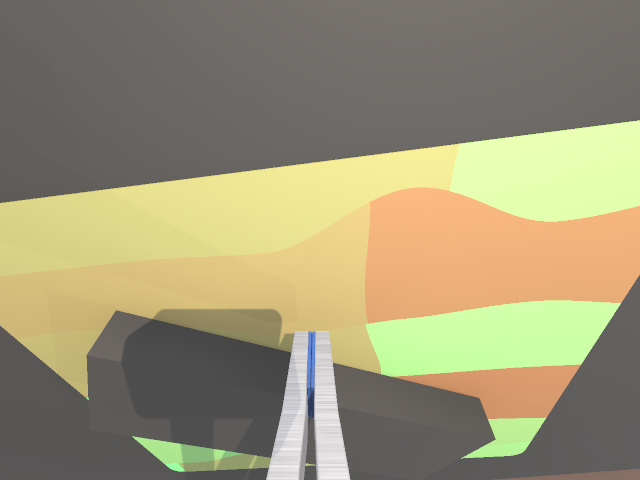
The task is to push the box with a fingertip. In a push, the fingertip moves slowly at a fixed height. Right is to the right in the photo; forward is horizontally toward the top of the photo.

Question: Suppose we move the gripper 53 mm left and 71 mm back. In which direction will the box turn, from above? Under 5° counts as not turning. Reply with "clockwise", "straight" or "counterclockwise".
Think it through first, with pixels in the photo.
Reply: The push goes from (312, 348) to (212, 428).
In the photo, it goes mostly left.
The center of mass is at (298, 412). Projected to the push's height, it's at (297, 421).
The push's line passes above the center of mass.
Pushing left, above the center of mass, turns it counterclockwise.
Answer: counterclockwise

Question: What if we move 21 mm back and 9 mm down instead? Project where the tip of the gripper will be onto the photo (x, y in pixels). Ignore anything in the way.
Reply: (313, 358)

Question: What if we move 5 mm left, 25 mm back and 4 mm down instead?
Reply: (302, 373)

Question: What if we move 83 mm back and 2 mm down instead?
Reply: (314, 432)

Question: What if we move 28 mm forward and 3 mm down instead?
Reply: (311, 292)
